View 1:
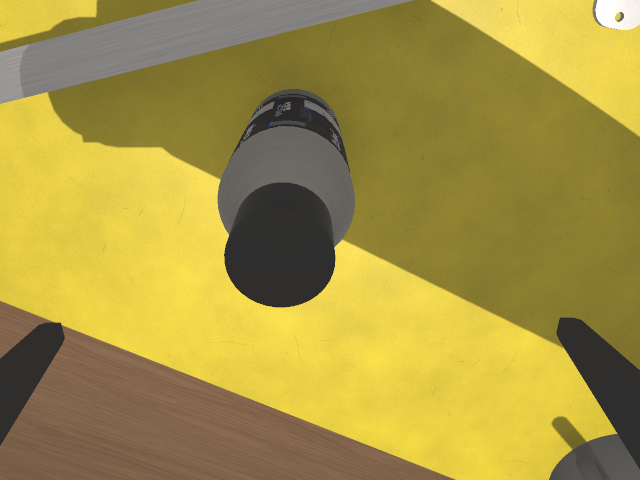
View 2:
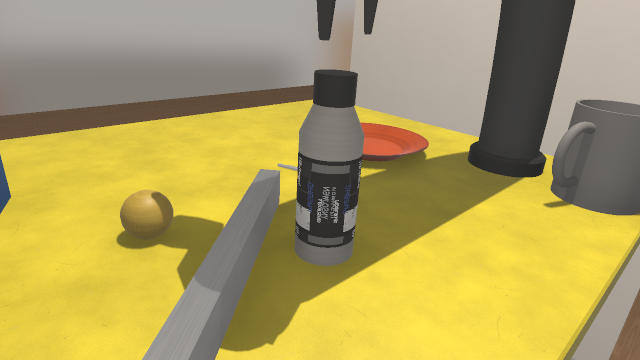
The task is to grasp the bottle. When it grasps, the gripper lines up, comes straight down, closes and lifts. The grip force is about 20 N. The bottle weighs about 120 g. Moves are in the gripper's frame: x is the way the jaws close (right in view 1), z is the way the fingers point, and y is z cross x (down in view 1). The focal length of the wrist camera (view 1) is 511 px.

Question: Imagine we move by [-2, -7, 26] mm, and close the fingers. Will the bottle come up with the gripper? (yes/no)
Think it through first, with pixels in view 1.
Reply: Open fingertips: [94, 249] and [514, 246]
Their height above the table: 128 mm
Way in: clear.
The fingers overlap it by 4 mm from their tips.
Width at the pads: 27 mm
Once gripped, the pads press on it head-on.
Weight: about 120 g
Center of mass: [290, 171], 2 mm horizontally from the middle of where it's gripped
The pads can hold that.
Answer: yes
